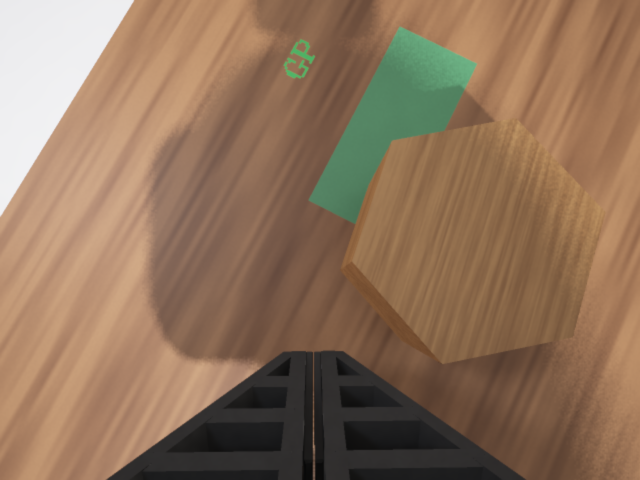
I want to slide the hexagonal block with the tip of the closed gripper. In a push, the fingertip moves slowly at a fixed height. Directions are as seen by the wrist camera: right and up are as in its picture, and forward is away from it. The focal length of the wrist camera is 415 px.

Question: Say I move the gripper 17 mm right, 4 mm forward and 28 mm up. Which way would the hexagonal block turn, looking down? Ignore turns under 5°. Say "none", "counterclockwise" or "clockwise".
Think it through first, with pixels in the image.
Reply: The push goes from (313, 378) to (388, 252).
In the image, it goes mostly up.
The center of mass is at (450, 246). Projected to the push's height, it's at (466, 240).
The push's line passes left of the center of mass.
Pushing up, left of the center of mass, turns it clockwise.
Answer: clockwise

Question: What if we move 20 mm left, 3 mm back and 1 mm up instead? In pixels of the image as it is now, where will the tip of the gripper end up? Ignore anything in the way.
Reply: (218, 377)

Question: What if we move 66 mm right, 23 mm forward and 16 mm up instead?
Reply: (553, 293)

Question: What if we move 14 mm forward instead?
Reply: (314, 359)
